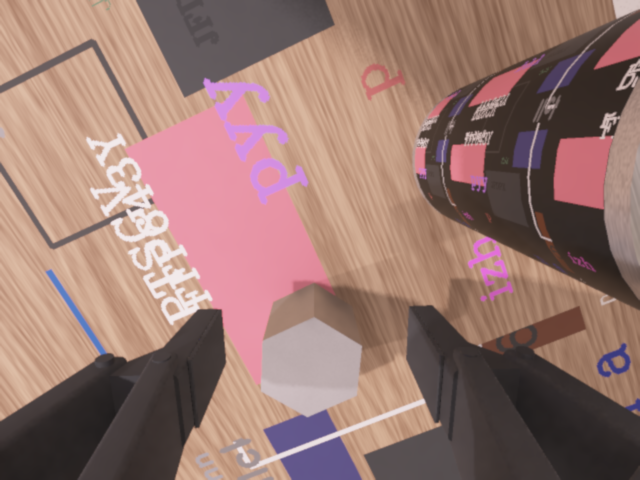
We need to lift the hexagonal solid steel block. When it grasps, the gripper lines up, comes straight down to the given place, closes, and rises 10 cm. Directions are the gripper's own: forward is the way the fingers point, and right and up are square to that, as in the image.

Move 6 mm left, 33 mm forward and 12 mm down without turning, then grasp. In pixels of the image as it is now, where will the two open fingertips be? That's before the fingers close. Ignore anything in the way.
(231, 323) and (376, 320)

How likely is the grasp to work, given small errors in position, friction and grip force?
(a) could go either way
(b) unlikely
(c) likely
c

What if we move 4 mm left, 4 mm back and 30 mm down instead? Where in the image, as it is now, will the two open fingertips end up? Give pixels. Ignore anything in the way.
(218, 410) and (396, 406)
